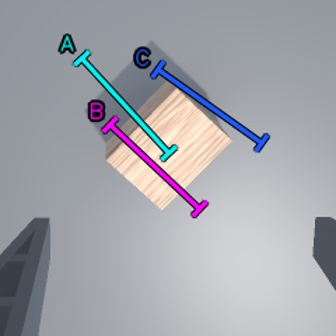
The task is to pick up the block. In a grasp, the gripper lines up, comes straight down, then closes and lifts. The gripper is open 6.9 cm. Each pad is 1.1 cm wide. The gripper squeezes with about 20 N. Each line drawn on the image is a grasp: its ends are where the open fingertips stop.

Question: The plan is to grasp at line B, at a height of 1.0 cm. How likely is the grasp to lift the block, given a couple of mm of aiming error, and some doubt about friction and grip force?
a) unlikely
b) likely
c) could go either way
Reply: b
